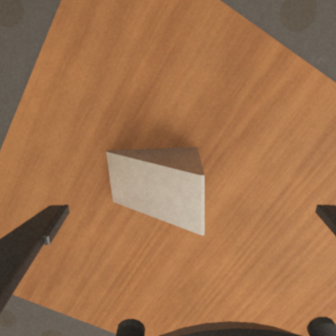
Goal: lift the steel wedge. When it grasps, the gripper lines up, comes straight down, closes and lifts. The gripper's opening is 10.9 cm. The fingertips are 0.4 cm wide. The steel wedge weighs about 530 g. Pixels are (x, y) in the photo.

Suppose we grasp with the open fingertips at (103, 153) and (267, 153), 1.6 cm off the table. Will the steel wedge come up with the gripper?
No
